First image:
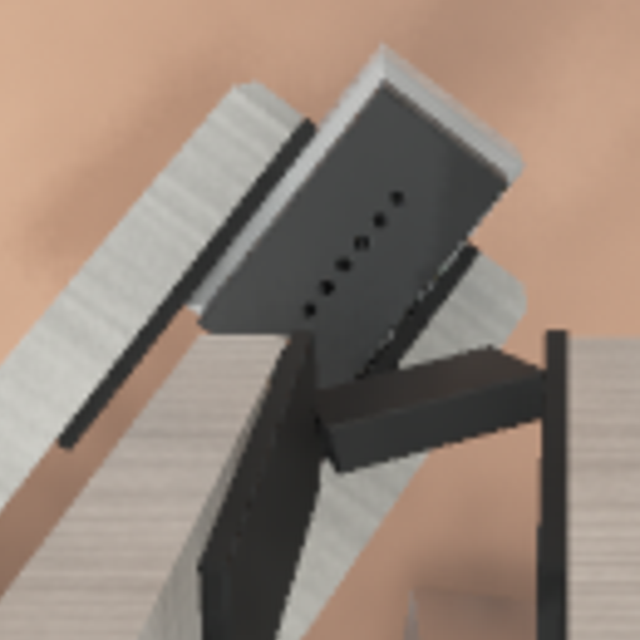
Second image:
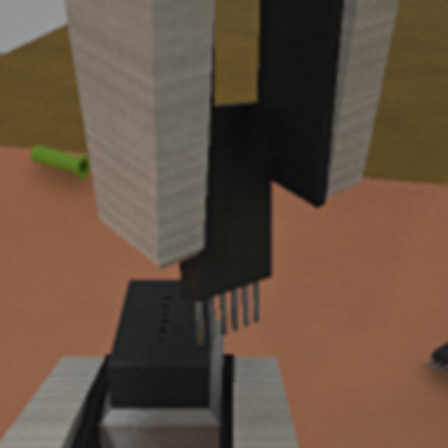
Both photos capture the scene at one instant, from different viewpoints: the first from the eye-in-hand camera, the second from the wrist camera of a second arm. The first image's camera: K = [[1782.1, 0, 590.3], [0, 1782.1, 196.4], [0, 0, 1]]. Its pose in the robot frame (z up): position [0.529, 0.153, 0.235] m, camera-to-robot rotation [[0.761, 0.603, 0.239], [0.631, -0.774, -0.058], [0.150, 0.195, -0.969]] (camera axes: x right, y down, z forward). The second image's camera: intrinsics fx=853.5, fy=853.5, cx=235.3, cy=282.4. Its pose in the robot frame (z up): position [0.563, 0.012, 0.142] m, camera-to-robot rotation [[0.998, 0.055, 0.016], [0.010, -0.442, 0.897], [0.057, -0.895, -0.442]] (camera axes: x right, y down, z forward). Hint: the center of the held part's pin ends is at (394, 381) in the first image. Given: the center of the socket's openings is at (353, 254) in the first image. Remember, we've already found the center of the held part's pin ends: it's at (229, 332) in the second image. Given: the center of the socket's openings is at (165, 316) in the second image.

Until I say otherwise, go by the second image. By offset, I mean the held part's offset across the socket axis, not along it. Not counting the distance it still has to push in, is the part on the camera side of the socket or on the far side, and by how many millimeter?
On the camera side, 7.2 mm.
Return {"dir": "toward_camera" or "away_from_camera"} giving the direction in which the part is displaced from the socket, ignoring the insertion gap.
{"dir": "toward_camera"}
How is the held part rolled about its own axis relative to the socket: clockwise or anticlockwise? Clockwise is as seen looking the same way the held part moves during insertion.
Clockwise
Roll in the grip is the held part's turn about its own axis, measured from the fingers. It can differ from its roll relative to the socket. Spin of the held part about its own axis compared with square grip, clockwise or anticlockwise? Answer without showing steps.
Anticlockwise
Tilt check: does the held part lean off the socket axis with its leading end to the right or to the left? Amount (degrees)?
0.5° right
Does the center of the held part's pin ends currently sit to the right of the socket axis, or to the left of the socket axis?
Right
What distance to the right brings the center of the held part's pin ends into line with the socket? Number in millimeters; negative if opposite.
-9.5
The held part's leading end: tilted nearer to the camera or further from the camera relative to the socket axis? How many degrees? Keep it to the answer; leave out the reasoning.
11.8° nearer
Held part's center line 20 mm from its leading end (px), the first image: (421, 404)
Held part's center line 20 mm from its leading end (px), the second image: (226, 194)
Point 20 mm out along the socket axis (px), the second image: (160, 193)
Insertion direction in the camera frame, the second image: [0.00, 0.90, 0.45]
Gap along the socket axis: 1.2 mm
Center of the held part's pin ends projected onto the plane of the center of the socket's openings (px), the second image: (229, 339)
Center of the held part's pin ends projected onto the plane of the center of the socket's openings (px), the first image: (394, 378)
